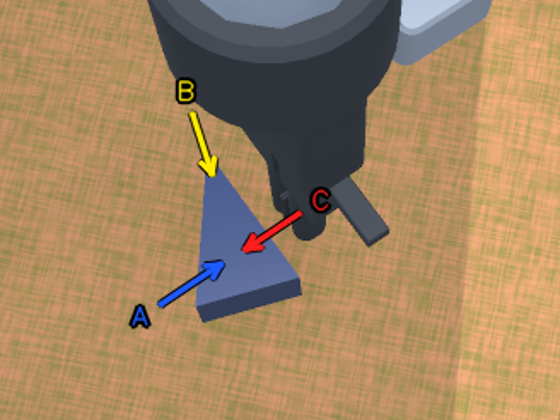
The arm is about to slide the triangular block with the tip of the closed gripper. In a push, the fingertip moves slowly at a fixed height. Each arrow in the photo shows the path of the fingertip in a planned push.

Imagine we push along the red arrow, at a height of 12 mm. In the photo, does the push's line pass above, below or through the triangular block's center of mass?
Through it

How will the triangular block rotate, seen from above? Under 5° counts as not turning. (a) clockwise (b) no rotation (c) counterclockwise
b
